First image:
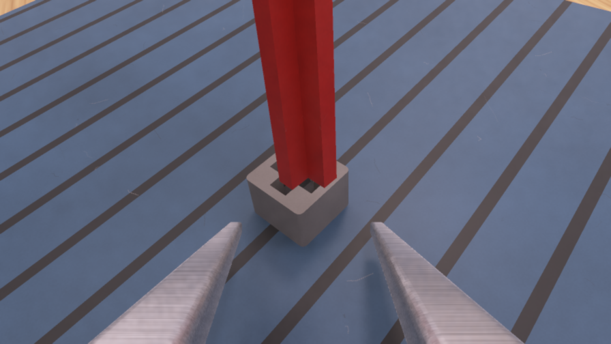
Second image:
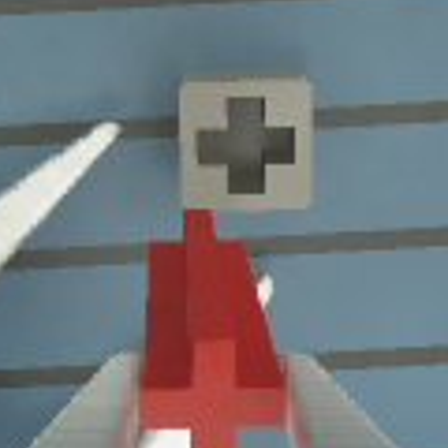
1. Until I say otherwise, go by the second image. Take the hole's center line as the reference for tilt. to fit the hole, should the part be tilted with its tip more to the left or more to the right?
right

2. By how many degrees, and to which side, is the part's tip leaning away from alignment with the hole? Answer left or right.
2.0 degrees, left

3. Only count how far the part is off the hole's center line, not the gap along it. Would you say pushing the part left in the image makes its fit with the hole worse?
Yes

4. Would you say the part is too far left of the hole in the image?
Yes

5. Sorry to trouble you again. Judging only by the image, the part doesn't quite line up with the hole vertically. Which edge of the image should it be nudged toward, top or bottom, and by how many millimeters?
Top, 19.7 mm

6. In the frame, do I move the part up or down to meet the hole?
up

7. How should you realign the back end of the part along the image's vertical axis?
Tilt it down

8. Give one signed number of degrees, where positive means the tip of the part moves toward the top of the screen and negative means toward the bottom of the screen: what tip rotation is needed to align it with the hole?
1.7

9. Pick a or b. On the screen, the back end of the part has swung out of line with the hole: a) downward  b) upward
b
